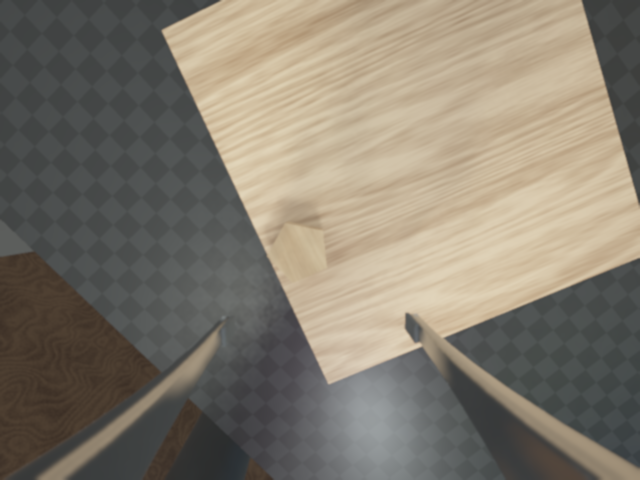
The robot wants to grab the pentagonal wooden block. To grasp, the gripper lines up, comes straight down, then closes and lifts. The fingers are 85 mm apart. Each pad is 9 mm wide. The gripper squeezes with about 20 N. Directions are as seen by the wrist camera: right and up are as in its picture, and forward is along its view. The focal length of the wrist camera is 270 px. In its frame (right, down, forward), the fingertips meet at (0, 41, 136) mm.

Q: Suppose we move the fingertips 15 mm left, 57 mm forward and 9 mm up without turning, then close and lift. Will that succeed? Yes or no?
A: No
